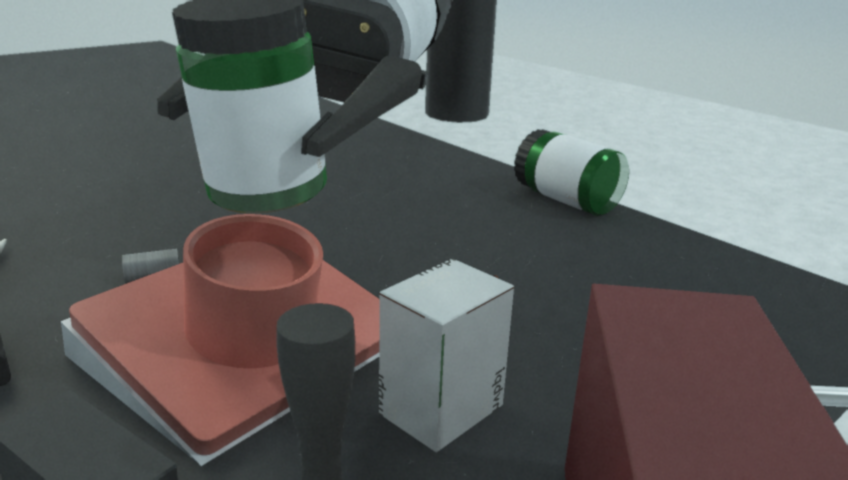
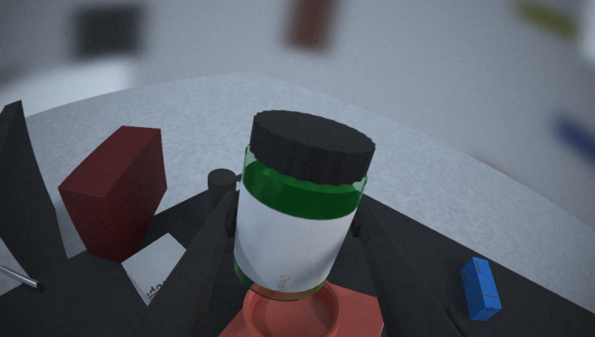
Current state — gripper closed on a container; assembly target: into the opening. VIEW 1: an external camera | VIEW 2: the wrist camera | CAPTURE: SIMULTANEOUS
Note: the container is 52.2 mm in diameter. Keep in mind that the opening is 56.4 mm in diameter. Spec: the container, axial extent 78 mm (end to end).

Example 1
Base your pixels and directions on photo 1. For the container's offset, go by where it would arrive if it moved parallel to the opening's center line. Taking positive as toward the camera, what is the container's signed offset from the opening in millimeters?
+6 mm
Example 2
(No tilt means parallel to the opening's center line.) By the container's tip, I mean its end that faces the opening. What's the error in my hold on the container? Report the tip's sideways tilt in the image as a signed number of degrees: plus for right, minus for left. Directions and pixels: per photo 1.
12°
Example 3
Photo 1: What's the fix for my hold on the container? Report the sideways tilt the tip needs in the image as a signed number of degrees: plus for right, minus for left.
-12°
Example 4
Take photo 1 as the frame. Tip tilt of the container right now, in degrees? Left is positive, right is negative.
-12°
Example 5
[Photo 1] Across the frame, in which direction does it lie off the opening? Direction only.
right
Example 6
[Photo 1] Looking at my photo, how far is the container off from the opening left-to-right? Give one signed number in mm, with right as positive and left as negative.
+4 mm
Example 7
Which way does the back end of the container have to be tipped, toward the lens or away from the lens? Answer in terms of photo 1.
Toward the lens
